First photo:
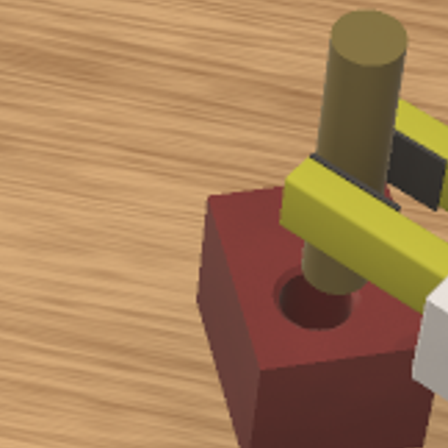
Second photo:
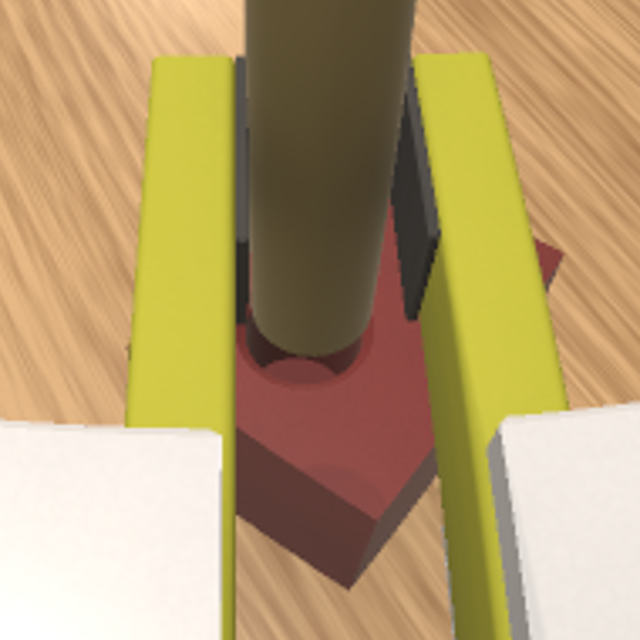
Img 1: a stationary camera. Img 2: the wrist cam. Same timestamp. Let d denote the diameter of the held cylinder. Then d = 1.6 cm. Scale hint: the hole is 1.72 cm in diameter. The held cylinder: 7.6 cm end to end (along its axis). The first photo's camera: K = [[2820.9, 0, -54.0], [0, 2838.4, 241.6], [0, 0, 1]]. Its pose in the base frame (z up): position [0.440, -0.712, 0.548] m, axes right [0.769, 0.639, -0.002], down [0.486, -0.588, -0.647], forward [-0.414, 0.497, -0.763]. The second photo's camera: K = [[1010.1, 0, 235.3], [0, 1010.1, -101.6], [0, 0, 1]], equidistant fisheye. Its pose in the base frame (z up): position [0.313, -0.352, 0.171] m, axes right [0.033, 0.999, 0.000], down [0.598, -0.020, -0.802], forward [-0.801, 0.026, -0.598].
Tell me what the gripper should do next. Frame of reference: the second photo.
Move the held cylinder 0.6 mm to the left and 3.9 mm away from the viewer. Then slide it straight in.

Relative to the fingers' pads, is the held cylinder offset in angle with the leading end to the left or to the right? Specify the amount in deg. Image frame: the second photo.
1.4 deg right
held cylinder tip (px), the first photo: (336, 267)
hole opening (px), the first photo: (316, 297)
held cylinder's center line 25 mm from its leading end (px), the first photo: (346, 195)
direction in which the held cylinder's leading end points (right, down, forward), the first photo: [0.02, 0.63, 0.77]
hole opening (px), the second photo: (304, 328)
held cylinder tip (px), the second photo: (312, 303)
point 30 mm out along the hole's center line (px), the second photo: (317, 210)
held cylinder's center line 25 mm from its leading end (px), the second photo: (319, 193)
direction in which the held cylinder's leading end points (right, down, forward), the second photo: [0.02, 0.80, 0.60]
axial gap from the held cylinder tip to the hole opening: 13.9 mm
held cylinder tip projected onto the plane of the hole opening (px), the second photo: (306, 351)
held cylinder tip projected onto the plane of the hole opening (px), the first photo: (330, 305)
